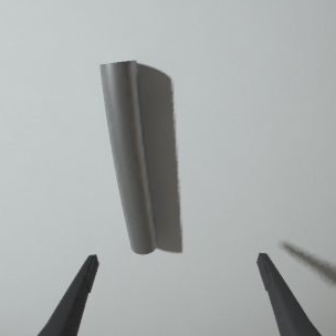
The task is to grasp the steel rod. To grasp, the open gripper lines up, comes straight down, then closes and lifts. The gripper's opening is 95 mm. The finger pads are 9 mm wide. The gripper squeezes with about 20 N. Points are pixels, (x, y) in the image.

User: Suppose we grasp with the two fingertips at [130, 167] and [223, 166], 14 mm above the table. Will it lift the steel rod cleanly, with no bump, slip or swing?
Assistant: No.
